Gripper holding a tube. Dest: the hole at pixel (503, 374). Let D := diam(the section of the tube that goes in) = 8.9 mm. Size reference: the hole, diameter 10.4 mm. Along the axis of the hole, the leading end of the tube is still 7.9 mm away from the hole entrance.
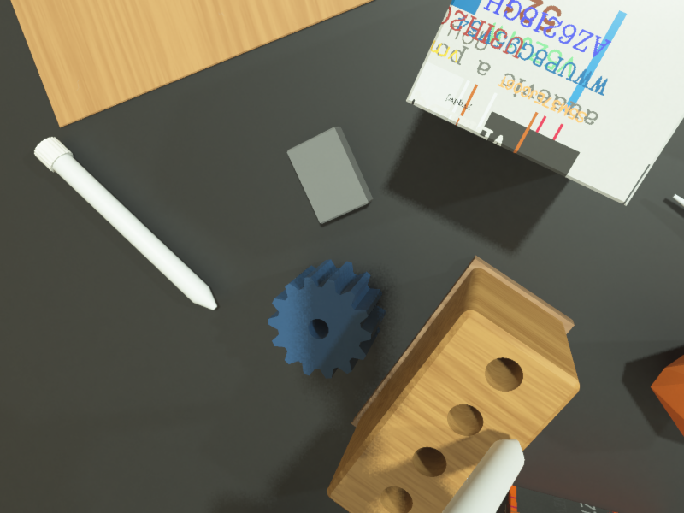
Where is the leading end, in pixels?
(515, 443)
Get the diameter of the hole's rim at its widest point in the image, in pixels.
39 px
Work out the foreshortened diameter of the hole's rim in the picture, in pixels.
34 px
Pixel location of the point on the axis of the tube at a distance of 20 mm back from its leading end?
(492, 478)
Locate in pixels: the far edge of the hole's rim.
(504, 391)
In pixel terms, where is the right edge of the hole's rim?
(523, 375)
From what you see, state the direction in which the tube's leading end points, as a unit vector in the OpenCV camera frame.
[0.54, -0.14, 0.83]
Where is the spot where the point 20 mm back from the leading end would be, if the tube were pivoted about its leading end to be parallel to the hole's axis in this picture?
(516, 490)
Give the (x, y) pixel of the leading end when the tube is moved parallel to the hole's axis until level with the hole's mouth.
(515, 427)
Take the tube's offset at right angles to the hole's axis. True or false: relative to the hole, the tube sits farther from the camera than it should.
True
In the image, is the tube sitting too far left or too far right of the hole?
Right
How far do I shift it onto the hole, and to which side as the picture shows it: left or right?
3 mm to the left
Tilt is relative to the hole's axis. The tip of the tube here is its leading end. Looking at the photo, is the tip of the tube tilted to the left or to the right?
To the right.
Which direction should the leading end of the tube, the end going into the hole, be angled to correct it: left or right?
left
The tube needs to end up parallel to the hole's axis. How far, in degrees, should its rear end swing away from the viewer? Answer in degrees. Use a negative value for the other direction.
+6.5
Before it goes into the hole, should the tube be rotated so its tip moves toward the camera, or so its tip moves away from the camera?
It should be rotated so its tip moves toward the camera.
